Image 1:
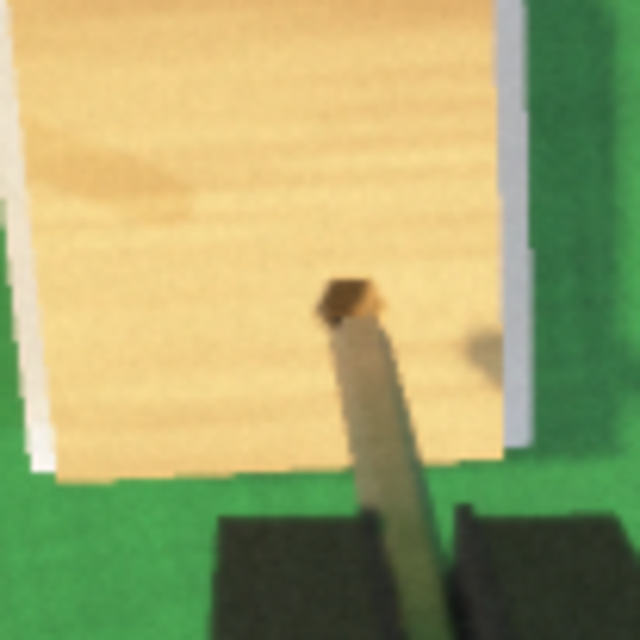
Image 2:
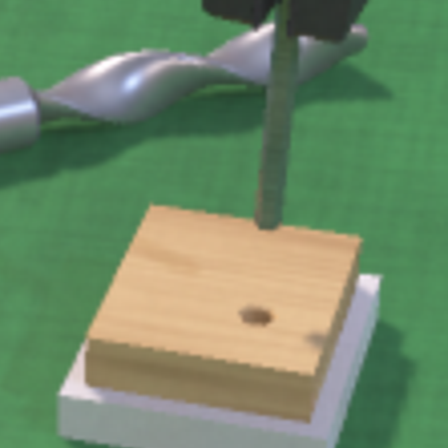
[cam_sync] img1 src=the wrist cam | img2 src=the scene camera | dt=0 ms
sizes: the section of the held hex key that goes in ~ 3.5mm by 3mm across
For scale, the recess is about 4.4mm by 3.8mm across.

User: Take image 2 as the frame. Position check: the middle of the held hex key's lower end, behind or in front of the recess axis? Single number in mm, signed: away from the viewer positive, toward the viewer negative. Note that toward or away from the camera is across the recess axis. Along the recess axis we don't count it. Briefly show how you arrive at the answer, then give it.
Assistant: Image 2: tip at (267, 225), recess at (257, 314)
Image 1: tip at (359, 339), recess at (351, 310)
Let g be the gap along the axis, d the offset away from image 2's camera, and s the offset to the right in image 2
s ≈ 0.7 mm
In image 2 it looks 11.3 mm out along the axis: 0.83 g + 0.56 d = 11.3
In image 1 it looks 1.7 mm out along the axis: 0.36 g - 0.92 d - 0.12 s = 1.7
Solving: g = 11.8 mm, d = 2.7 mm
Final answer: 2.7

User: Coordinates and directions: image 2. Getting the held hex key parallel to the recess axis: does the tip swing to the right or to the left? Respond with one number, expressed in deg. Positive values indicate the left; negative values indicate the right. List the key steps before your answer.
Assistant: Tip at (267, 225)
20 mm back along its center line: (281, 86)
If it were straight, that would be at (275, 87)
The difference has a component of 6.6 px to the right
At about 8.2 px/mm, that's 6.6 / 8.2 = 0.8 mm
Its rear end leans asin(0.8 / 20) = 2° that way, so its tip points to the left
Final answer: -2

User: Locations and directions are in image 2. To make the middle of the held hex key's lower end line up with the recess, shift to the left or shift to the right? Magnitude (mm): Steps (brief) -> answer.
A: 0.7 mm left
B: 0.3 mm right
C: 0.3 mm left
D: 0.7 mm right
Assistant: Tip at (267, 225), recess at (257, 314)
Gap along the axis ≈ 11.8 mm
Pushed straight in, it lands at (263, 303)
Its miss has a component of 5.1 px to the right
Scale that way ≈ 7.82 px/mm
Offset = 5.1 / 7.82 = 0.7 mm
Final answer: A

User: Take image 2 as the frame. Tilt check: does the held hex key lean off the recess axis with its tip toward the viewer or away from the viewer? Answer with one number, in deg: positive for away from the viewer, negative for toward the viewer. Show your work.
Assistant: Tip at (267, 225)
20 mm back along its center line: (281, 86)
If it were straight, that would be at (275, 87)
The difference has a component of 0.9 px away from the viewer
At about 4.03 px/mm, that's 0.9 / 4.03 = 0.2 mm
Its rear end leans asin(0.2 / 20) = 1° that way, so its tip points toward the viewer
Final answer: -1

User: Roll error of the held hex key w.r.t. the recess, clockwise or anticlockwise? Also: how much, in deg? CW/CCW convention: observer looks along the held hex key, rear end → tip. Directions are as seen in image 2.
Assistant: Unclear from this view: somewhere between 6° clockwise and 22° anticlockwise. A closer look or another angle would help.
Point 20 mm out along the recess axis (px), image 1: (365, 442)
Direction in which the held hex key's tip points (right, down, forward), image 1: [0.00, -0.37, 0.93]
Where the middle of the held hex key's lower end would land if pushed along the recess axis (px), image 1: (351, 268)
